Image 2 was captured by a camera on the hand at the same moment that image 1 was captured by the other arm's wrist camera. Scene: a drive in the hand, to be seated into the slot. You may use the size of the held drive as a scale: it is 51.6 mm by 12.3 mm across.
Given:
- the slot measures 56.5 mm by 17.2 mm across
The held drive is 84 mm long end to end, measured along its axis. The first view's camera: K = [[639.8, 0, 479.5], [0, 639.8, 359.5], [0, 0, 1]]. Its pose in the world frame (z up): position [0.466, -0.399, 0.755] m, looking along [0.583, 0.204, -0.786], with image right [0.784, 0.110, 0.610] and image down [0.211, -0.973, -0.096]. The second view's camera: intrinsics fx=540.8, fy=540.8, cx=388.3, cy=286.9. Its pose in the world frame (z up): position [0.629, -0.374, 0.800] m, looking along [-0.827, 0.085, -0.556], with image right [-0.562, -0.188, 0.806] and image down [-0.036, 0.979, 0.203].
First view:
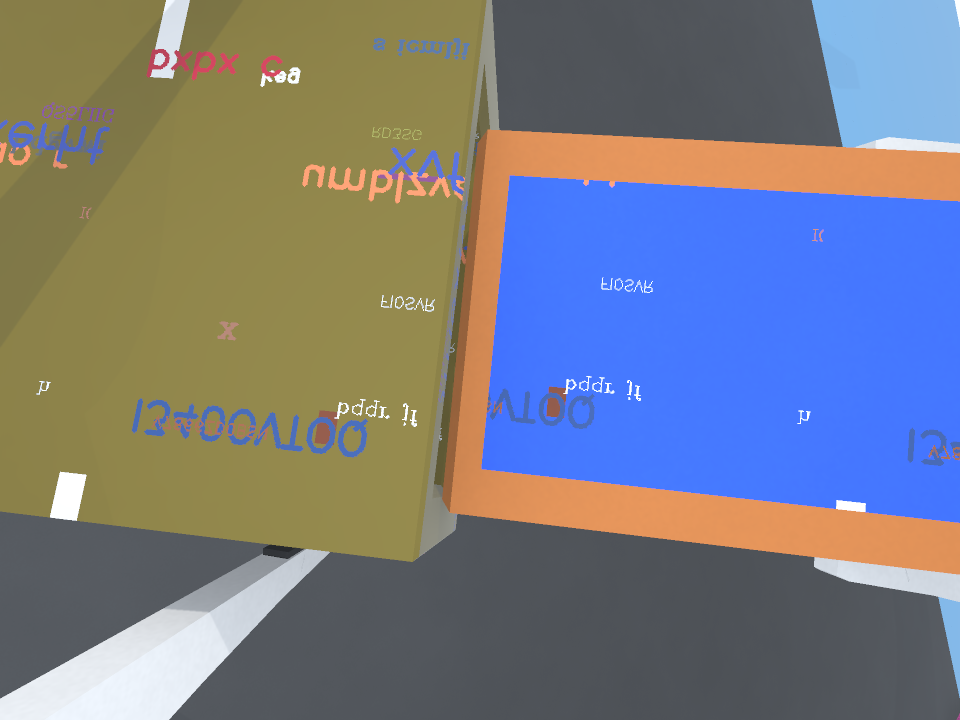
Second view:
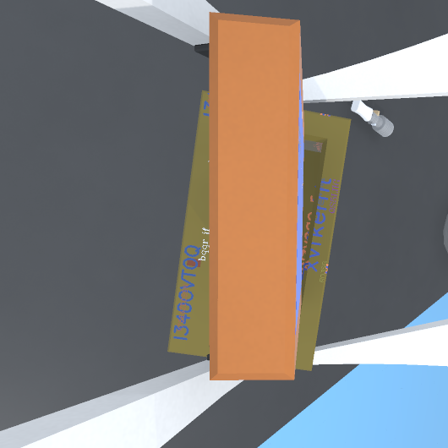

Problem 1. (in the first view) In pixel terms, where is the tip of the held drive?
(464, 322)
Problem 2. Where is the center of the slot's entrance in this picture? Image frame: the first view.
(466, 288)
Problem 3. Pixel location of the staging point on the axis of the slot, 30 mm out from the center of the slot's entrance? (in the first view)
(676, 307)
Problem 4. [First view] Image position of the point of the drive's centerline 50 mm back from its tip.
(832, 354)
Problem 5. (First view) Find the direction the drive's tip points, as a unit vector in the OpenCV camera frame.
[-0.99, -0.09, 0.12]
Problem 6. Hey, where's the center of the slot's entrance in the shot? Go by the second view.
(278, 233)
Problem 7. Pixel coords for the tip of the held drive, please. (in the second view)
(281, 216)
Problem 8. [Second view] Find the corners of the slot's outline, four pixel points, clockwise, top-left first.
(263, 131), (322, 142), (293, 330), (235, 322)
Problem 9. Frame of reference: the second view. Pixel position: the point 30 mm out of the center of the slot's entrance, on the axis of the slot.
(267, 234)
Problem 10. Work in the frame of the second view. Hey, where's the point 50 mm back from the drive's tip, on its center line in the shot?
(269, 211)
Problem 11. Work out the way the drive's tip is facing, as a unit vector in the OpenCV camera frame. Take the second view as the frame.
[-0.15, -0.11, 0.98]
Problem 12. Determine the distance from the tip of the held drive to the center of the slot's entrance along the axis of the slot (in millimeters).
0.4 mm
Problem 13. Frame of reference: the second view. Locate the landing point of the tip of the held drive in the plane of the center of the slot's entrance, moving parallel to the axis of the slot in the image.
(281, 216)
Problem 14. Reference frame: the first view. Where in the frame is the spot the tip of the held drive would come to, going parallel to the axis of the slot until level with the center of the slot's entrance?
(462, 322)
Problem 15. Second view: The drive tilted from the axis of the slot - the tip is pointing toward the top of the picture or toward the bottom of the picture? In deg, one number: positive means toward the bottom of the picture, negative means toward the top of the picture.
0
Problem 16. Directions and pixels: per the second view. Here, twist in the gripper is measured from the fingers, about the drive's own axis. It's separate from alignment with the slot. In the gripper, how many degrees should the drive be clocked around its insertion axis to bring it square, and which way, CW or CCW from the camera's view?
2° CCW
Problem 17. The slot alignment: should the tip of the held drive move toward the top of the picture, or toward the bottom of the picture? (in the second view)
Down
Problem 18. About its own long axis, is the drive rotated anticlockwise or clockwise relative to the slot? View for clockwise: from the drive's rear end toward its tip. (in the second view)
Anticlockwise
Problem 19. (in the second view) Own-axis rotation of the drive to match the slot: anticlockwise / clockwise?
Clockwise
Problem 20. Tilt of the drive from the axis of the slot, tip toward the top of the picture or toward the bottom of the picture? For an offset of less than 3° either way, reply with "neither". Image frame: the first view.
neither
